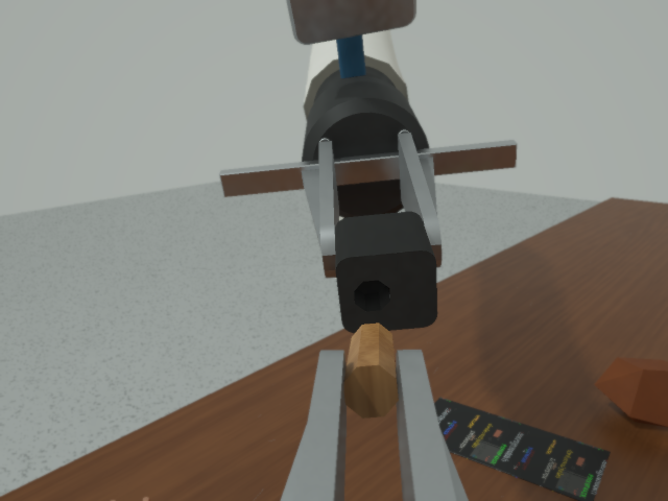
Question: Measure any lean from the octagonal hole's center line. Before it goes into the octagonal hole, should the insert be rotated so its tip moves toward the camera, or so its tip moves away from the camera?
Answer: It should be rotated so its tip moves toward the camera.
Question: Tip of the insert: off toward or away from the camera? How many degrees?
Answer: Away, 22.6°
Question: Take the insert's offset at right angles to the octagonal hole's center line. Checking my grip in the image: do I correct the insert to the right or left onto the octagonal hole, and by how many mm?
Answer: Right, 1.3 mm
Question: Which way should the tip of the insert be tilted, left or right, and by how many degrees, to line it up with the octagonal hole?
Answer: Left, 2.1 degrees
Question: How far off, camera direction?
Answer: 1.1 mm too close to the camera.
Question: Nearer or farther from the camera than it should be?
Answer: nearer
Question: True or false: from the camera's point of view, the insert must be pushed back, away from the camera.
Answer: True
